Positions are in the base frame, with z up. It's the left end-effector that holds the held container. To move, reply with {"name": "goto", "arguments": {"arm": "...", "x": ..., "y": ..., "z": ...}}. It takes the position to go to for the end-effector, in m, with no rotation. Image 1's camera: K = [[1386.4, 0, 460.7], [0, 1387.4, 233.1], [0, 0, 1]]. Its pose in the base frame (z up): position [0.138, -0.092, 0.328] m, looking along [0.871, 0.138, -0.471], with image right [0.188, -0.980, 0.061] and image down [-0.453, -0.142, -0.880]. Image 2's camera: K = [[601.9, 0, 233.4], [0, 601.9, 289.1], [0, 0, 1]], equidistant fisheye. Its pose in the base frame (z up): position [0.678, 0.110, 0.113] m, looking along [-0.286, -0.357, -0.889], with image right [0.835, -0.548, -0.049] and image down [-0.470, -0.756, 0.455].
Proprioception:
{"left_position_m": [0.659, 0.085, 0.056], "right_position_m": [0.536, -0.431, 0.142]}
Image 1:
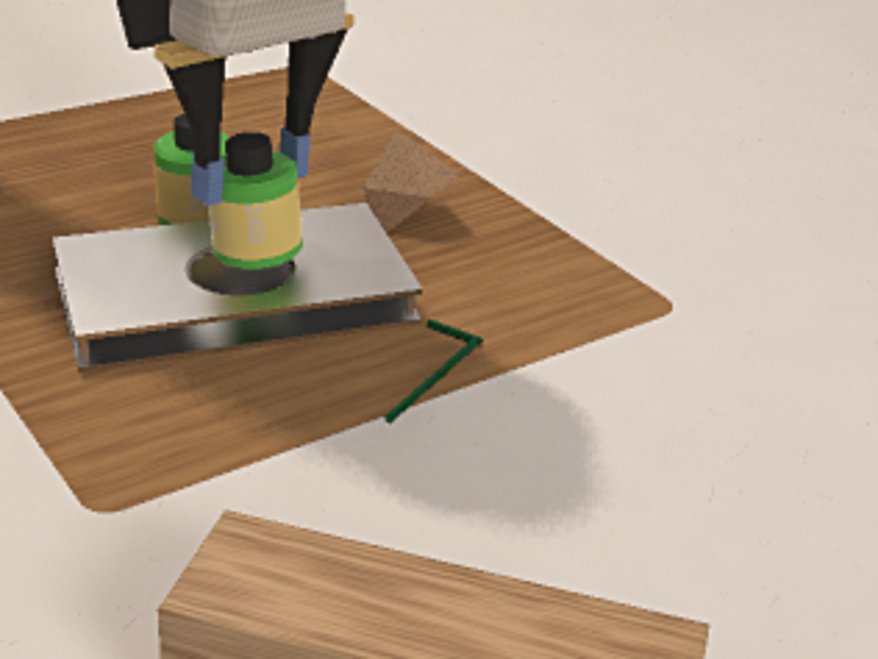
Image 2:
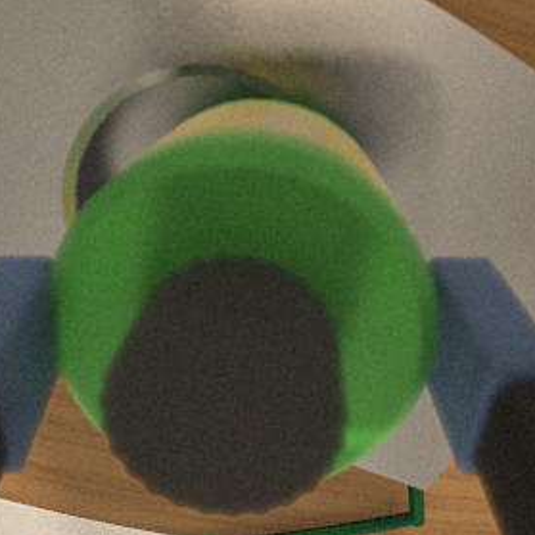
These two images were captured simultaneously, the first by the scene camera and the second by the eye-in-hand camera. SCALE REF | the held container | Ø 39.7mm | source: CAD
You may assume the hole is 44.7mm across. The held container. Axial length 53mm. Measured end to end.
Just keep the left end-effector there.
{"name": "goto", "arguments": {"arm": "left", "x": 0.659, "y": 0.085, "z": 0.056}}
